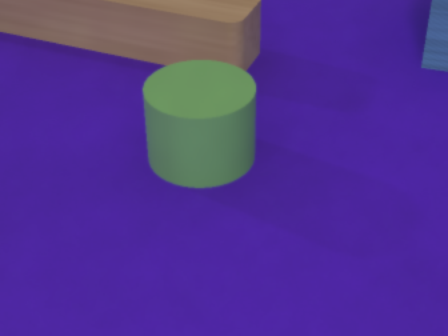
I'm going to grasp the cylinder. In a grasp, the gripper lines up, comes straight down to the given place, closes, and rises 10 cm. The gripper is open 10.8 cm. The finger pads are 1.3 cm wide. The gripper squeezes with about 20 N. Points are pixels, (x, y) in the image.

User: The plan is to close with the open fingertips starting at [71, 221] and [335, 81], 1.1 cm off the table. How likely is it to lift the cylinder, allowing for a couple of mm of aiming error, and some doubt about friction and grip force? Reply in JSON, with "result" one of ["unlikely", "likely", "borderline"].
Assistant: {"result": "likely"}
